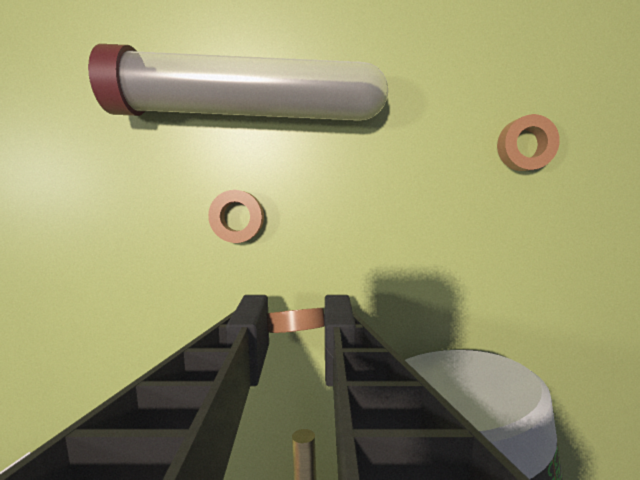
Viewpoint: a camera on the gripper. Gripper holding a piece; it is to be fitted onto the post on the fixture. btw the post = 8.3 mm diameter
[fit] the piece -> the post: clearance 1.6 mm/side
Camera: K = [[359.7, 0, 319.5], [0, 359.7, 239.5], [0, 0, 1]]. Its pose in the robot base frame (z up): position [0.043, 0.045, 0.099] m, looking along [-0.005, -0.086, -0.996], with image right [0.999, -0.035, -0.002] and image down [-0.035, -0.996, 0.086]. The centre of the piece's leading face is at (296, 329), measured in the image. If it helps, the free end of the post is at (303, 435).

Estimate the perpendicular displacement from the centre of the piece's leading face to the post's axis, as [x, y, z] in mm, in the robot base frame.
[0.8, 0.0, 0.0]
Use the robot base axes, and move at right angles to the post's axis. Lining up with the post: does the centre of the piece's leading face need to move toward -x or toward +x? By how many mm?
+x, 0.8 mm
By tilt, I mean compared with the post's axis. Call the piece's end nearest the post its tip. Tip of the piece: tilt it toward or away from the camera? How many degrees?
Away, 15°
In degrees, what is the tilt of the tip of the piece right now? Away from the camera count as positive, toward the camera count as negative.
-15°
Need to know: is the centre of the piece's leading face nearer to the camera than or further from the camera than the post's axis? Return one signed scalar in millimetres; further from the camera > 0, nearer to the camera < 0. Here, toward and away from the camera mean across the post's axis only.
0.1
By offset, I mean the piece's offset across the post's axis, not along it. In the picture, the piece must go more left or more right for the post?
More right
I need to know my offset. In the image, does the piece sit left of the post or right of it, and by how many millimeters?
Left of it, 0.7 mm
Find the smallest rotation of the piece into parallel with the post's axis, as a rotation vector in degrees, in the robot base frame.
[15, 0, -4]
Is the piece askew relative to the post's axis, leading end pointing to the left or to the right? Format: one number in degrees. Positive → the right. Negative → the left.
3
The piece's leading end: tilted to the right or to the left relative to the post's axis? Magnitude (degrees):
right, 3°
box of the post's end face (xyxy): [291, 428, 314, 443]
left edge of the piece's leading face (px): (268, 332)
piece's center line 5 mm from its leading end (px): (295, 314)
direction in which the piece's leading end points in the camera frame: [0.10, 0.98, -0.17]
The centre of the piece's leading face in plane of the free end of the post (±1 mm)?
no
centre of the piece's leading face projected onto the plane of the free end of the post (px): (301, 435)
